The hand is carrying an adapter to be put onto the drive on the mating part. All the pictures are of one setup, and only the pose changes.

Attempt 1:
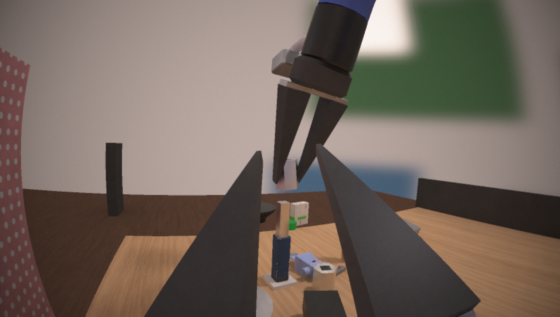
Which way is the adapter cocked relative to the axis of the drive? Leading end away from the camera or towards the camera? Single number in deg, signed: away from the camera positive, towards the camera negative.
4

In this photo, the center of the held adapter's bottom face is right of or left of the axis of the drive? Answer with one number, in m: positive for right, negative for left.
0.0046

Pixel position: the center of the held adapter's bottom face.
[287, 187]

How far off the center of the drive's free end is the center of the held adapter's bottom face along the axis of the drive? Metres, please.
0.0171 m

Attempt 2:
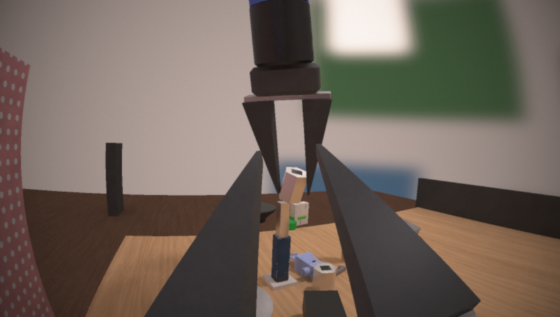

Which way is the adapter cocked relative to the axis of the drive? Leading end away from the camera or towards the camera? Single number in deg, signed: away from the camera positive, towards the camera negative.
17

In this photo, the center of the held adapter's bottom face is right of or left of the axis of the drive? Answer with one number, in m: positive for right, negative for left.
0.0071

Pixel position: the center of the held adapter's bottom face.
[289, 197]

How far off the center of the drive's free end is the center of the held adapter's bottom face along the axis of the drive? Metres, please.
0.0059 m

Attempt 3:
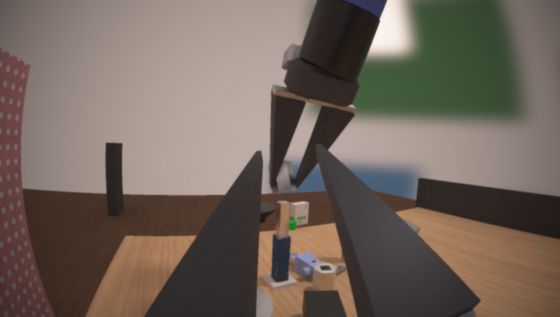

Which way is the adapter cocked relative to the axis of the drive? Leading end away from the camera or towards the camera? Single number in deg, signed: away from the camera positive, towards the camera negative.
-13

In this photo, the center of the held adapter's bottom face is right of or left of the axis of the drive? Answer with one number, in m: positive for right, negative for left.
0.0012

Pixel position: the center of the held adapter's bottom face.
[284, 191]

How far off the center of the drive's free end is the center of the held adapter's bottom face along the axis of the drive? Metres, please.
0.0135 m

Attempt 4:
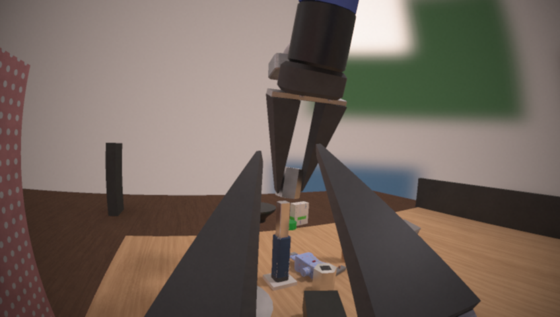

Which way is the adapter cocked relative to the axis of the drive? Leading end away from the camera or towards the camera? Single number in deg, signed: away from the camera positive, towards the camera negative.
-3

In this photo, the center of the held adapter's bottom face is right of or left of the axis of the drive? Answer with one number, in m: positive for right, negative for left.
0.0046

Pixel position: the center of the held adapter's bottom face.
[287, 196]

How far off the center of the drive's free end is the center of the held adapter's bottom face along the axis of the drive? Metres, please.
0.0077 m

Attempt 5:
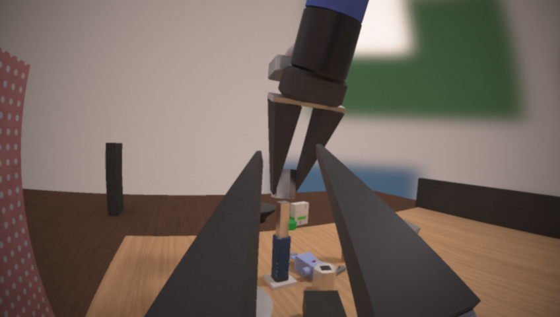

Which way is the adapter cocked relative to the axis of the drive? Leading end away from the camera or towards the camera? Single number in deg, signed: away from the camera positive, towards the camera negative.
-7

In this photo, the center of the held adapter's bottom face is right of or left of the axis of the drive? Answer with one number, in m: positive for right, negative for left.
-0.0006

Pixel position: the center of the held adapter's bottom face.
[283, 197]

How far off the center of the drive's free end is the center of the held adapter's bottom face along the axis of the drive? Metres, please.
0.0049 m

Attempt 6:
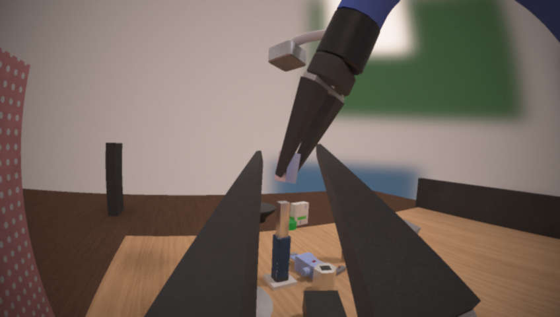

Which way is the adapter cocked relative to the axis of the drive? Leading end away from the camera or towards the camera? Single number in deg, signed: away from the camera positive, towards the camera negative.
-4

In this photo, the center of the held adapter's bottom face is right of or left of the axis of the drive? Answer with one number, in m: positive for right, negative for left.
0.0010

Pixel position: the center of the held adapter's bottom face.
[285, 181]

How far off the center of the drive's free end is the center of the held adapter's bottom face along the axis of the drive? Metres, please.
0.0260 m

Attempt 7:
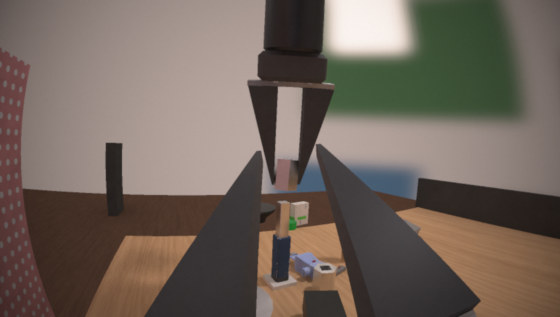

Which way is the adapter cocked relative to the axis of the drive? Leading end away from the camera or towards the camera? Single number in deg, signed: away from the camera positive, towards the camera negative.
0

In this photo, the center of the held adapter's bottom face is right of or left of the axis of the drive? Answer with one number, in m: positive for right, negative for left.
0.0005

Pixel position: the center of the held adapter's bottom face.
[284, 188]

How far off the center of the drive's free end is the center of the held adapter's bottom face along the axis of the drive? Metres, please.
0.0180 m

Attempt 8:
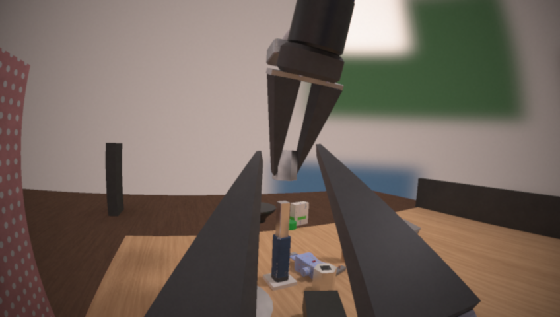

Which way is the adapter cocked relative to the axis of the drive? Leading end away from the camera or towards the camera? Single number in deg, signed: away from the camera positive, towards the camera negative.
0

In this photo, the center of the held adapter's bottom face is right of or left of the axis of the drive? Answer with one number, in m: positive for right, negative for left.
0.0000

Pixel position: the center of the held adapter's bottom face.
[284, 179]

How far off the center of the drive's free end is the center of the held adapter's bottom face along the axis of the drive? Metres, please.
0.0286 m
